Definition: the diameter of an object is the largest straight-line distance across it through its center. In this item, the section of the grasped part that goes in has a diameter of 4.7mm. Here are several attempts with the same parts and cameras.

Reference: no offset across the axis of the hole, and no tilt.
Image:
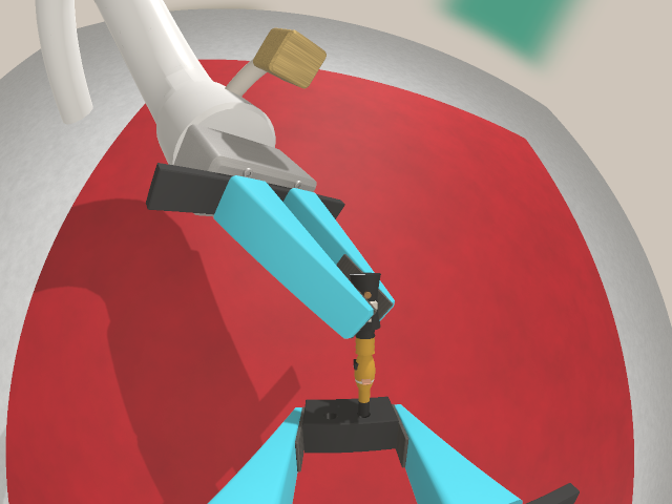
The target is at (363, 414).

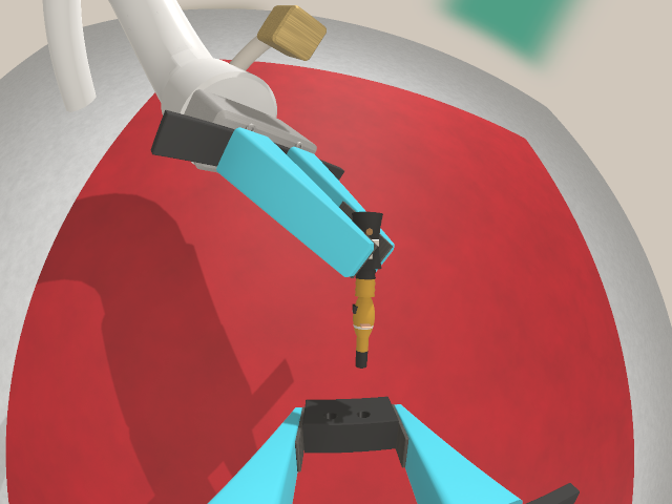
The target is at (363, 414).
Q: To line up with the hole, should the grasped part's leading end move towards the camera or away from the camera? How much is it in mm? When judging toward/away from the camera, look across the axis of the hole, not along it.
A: towards, 1 mm

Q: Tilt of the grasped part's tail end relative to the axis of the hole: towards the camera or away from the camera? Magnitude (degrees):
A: towards, 1°
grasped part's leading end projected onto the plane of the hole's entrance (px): (360, 413)

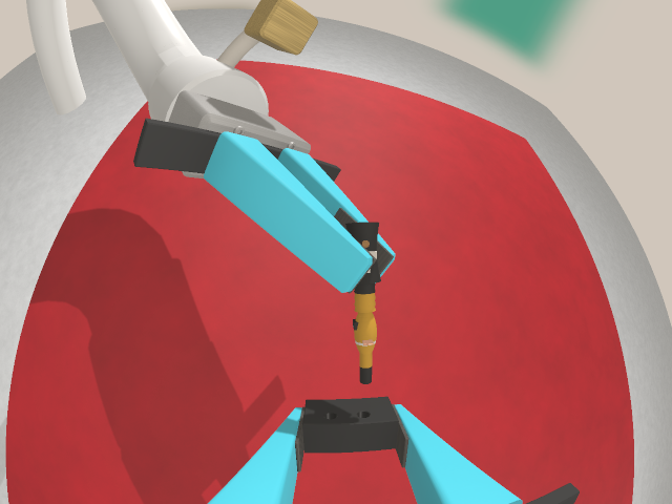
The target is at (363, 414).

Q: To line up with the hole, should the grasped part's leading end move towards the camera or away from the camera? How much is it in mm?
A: away, 5 mm

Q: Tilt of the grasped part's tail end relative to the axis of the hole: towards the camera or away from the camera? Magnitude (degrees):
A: towards, 2°
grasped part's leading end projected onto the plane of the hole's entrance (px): (364, 420)

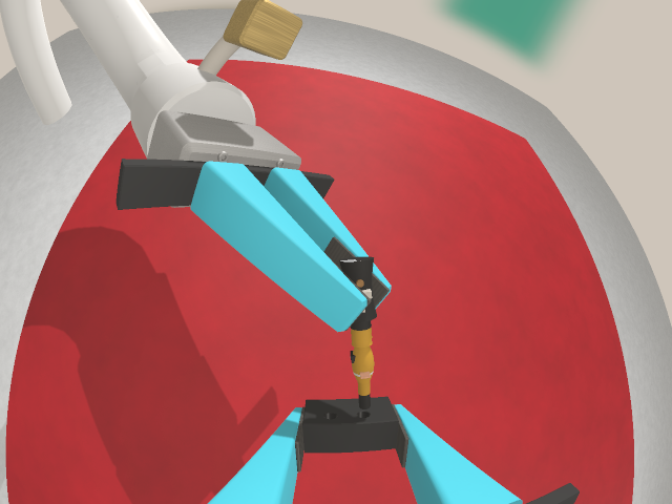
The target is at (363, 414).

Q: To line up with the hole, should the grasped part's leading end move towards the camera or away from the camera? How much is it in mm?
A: away, 4 mm

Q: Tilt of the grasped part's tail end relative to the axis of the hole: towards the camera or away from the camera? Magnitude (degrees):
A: towards, 6°
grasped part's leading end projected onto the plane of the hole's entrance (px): (364, 418)

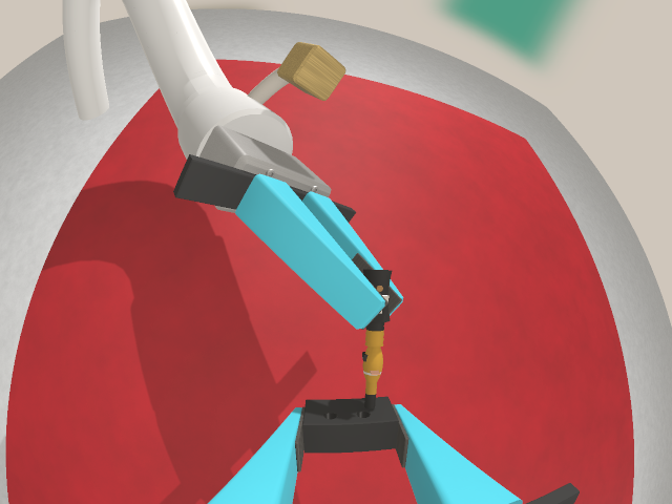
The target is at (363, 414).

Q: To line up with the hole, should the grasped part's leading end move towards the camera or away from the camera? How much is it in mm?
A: towards, 4 mm

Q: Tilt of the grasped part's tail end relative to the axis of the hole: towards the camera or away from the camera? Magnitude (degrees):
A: away, 4°
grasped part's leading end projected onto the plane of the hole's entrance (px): (369, 409)

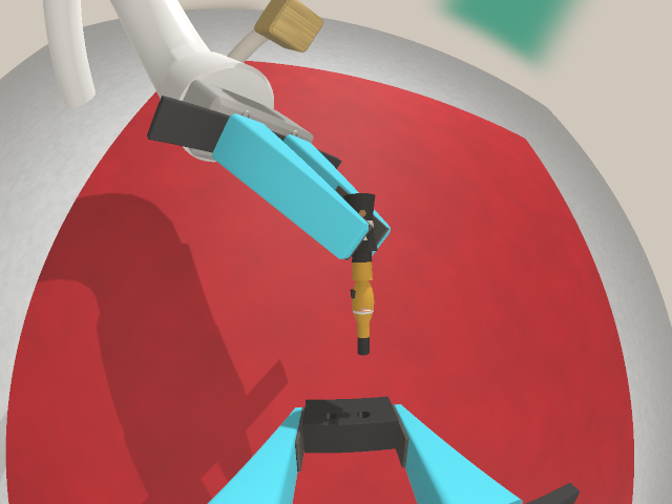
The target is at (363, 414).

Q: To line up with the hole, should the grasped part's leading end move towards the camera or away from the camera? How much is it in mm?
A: away, 1 mm

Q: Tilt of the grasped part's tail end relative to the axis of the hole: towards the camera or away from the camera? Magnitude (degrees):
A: towards, 1°
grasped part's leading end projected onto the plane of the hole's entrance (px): (362, 415)
